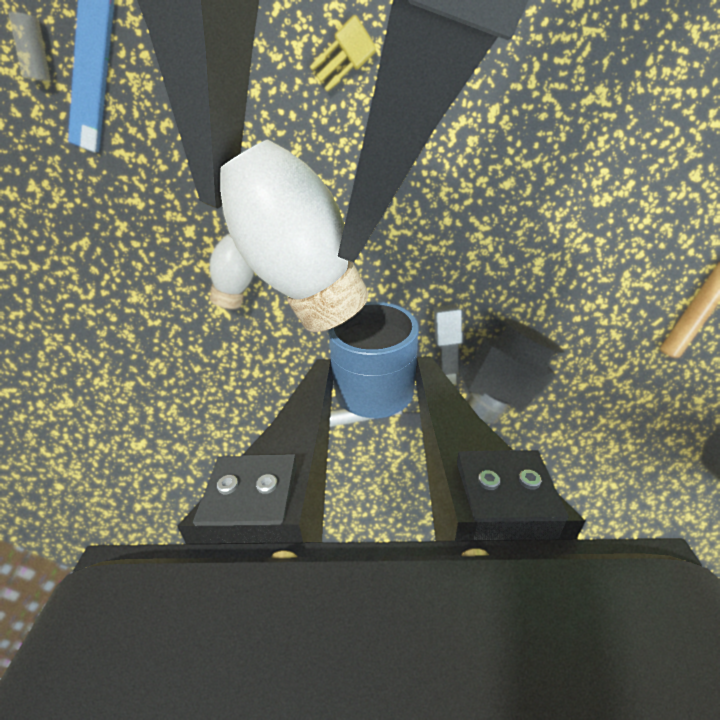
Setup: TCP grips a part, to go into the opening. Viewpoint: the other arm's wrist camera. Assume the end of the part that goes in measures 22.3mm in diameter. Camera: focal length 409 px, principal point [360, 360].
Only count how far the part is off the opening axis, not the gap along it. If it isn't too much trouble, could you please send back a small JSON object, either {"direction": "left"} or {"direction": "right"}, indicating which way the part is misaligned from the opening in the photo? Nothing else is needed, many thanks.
{"direction": "left"}

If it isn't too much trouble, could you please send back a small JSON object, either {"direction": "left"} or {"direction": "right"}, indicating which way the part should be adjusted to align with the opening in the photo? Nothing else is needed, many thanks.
{"direction": "right"}

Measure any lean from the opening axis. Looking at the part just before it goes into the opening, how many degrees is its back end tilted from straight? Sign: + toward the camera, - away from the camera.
-10°

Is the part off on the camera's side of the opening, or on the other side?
the camera's side

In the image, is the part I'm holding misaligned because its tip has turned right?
Yes
